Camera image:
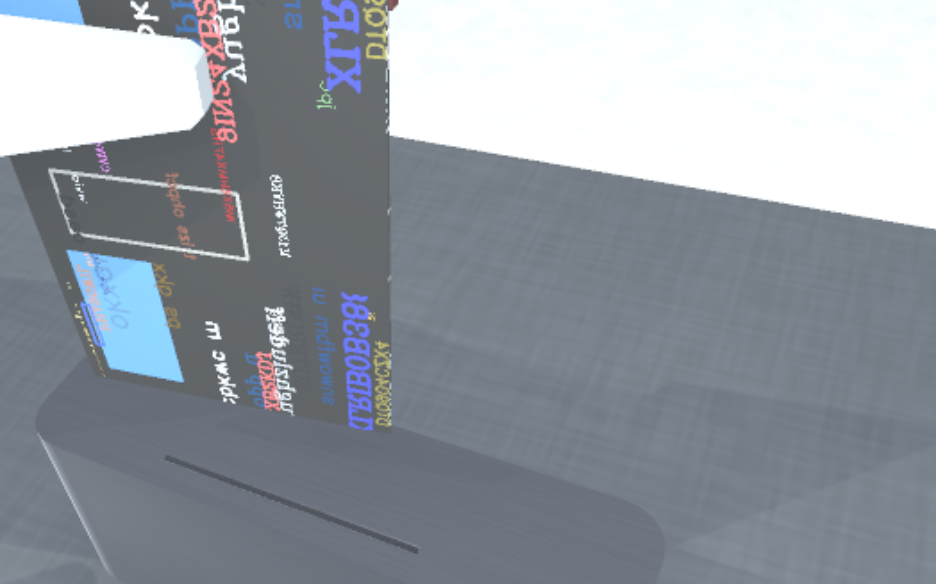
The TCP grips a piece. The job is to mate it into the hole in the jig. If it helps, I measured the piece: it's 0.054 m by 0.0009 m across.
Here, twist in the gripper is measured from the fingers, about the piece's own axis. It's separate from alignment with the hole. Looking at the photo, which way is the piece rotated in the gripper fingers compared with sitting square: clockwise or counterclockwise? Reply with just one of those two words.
clockwise
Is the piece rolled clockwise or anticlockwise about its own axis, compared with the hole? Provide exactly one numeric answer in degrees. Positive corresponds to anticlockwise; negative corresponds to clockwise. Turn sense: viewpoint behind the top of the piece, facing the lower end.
+9
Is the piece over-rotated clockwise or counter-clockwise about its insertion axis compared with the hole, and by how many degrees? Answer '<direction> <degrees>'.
counter-clockwise 9
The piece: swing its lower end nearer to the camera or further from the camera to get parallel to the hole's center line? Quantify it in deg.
0°
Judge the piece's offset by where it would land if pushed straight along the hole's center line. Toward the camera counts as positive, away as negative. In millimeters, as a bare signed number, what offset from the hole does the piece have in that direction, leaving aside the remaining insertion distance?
-4
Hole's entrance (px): (284, 500)
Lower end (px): (236, 402)
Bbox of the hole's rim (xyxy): [167, 455, 414, 551]
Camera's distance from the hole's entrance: 16.3 cm
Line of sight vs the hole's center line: 38°
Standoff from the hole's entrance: 24 mm
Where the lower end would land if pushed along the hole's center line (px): (254, 489)
